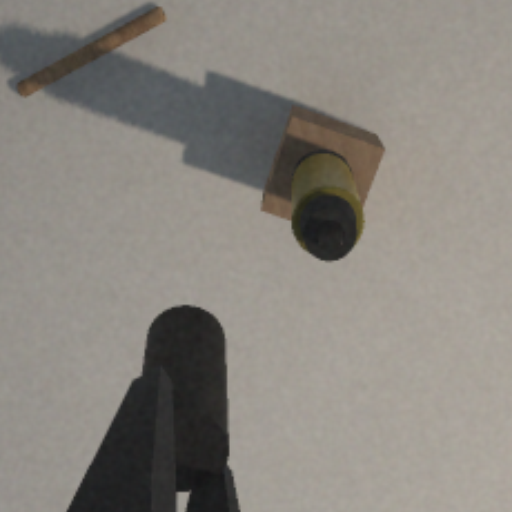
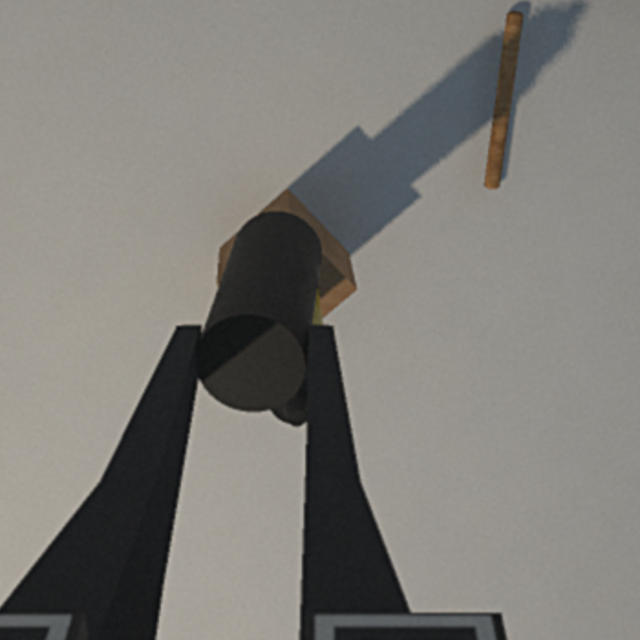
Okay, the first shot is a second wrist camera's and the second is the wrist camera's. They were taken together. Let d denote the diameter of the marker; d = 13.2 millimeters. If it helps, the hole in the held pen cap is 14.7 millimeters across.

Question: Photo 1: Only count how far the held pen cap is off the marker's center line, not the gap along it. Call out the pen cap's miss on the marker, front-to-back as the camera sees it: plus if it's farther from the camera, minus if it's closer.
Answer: +25 mm
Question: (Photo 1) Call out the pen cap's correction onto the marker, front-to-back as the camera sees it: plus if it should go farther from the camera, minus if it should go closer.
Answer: -25 mm
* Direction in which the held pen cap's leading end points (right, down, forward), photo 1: [-0.03, -0.49, 0.87]
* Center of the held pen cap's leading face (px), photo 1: (186, 341)
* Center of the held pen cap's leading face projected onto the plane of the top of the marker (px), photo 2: (277, 250)
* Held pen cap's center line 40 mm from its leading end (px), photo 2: (255, 343)
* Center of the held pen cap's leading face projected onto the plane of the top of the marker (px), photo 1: (186, 339)
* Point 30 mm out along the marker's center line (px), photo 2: (302, 496)
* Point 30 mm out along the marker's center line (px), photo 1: (336, 283)
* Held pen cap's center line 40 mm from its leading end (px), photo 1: (181, 430)
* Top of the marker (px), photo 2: (296, 418)
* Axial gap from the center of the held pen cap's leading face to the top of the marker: 1 mm
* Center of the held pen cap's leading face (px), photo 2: (277, 252)
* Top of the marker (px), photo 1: (331, 243)
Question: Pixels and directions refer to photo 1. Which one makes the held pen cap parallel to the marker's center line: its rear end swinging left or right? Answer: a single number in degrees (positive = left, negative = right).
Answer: +5
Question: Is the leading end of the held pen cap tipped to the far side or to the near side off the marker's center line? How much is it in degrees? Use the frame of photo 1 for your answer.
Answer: Near side, 5°
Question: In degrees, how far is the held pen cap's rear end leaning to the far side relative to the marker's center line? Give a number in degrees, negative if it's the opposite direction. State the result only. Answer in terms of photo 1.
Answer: +5
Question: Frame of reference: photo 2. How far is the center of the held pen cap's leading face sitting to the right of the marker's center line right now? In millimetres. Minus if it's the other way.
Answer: -2
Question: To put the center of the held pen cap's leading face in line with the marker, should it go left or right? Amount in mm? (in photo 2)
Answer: Right, 2 mm
